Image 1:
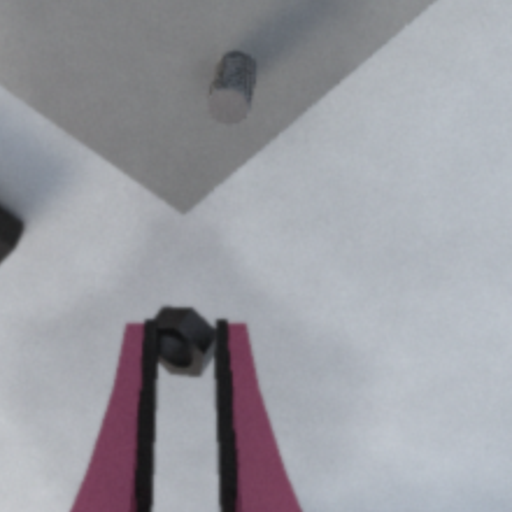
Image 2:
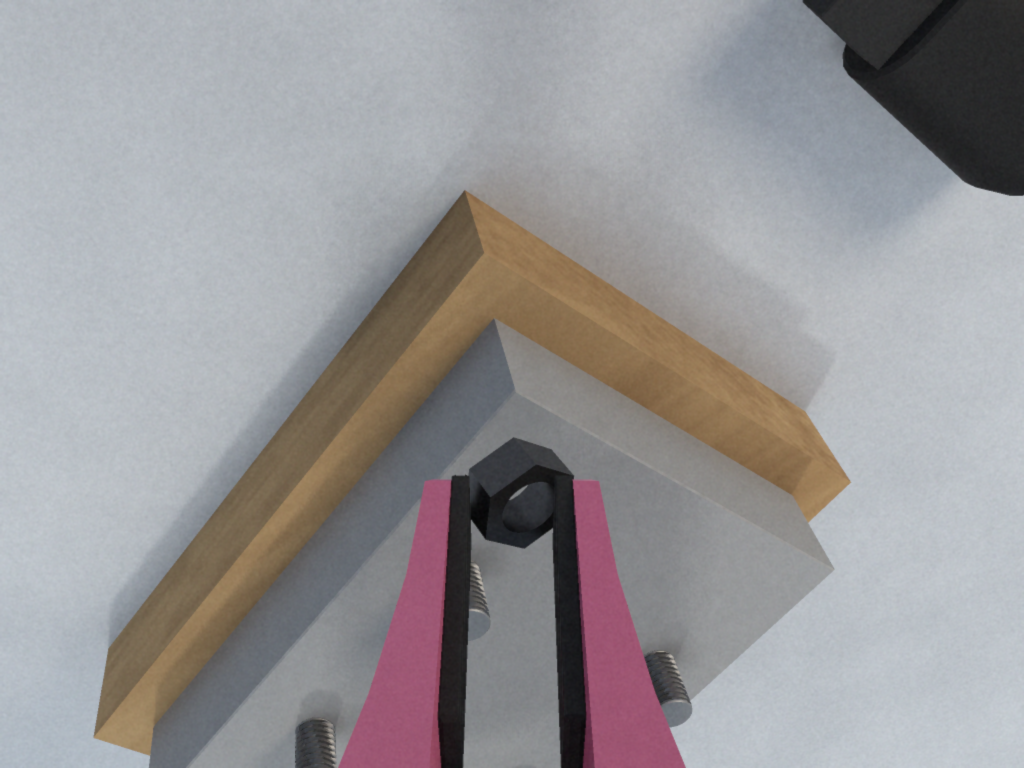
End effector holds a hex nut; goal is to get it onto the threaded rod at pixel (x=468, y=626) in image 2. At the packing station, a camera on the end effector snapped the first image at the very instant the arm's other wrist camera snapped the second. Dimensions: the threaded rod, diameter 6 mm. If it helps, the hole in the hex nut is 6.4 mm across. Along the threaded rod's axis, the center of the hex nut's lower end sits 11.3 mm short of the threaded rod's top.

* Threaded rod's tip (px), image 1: [228, 107]
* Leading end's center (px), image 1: [189, 329]
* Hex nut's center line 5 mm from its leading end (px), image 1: [174, 352]
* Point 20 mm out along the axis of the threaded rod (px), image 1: [206, 205]
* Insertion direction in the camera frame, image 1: [0.16, -0.69, 0.70]
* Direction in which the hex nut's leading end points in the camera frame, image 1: [0.46, -0.60, 0.65]
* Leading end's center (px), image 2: [507, 478]
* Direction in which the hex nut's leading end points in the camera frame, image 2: [-0.46, -0.53, 0.71]
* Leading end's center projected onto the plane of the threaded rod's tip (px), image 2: [490, 415]
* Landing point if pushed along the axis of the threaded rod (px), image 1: [200, 276]
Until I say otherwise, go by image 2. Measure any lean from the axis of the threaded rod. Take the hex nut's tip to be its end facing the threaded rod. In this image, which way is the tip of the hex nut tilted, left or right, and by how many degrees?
Left, 18 degrees
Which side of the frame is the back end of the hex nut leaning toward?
Right
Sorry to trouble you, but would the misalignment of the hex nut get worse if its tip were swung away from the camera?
No
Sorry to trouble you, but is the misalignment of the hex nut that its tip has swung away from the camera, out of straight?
No
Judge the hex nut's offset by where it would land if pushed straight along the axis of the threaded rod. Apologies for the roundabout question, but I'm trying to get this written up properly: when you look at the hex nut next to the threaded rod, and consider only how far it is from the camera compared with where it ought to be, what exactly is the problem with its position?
It's too close to the camera
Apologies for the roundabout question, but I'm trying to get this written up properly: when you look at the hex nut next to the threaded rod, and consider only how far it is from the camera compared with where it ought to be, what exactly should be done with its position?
Move it farther from the camera
